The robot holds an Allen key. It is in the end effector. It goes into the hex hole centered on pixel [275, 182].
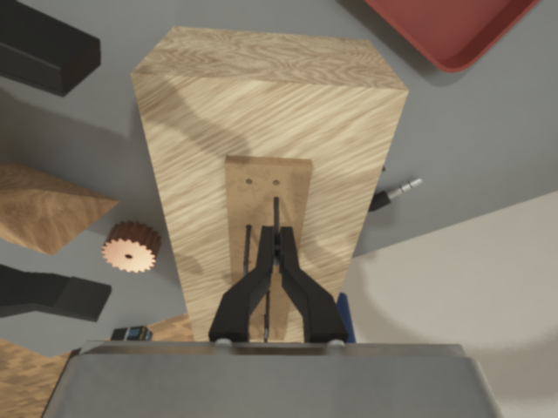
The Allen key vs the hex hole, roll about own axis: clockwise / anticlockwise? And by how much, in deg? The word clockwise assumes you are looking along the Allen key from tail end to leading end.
Hard to tell from this view: probably between 37 degrees clockwise and 12 degrees anticlockwise. A closer look or another angle would help.
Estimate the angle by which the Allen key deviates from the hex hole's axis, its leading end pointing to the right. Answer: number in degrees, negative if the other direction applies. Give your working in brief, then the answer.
Leading end at (276, 198)
30 mm back along its center line: (276, 246)
If it were straight, that would be at (276, 242)
The difference has a component of 0.0 px to the left
At about 2.28 px/mm, that's 0.0 / 2.28 = 0.0 mm
Its tail end leans asin(0.0 / 30) = 0° that way
So: 0
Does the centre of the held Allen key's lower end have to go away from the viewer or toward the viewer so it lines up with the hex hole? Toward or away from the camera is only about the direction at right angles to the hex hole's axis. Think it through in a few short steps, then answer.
Leading end at (276, 198), hex hole at (275, 182)
Gap along the axis ≈ 6.1 mm
Pushed straight in, it lands at (276, 190)
Its miss has a component of 7.7 px away from the viewer
Scale that way ≈ 1.53 px/mm
Offset = 7.7 / 1.53 = 5.0 mm
So: Toward
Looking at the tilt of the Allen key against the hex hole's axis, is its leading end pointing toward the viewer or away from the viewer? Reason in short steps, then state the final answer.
If it were straight, the Allen key would be seen about 40° from end-on
It's seen about 45° from end-on
Its tail end leans 45 - 40 = 5° away from the viewer, so its leading end points toward the viewer
So: Toward
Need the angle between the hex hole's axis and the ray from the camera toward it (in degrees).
37 degrees
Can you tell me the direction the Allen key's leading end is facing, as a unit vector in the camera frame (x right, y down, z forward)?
[-0.01, -0.73, 0.68]
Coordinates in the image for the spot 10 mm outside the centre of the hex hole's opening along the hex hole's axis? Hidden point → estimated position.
(276, 195)
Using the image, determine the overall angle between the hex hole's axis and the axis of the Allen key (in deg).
5 degrees
